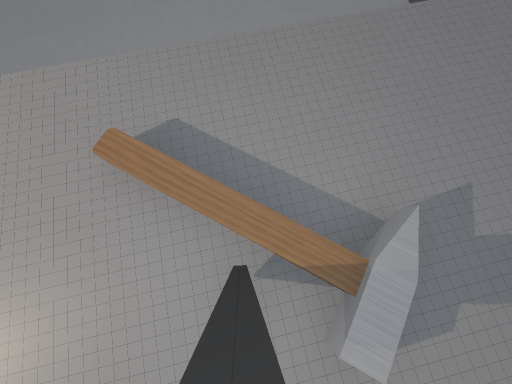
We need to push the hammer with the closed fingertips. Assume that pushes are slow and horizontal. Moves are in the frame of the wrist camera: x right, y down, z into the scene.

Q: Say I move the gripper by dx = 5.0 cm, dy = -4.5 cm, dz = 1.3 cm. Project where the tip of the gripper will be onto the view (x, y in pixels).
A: (306, 208)

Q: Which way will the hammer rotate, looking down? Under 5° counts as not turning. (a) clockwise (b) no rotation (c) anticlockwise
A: a

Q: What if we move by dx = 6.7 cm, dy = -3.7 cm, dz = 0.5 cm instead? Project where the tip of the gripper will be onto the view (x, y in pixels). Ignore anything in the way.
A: (332, 220)
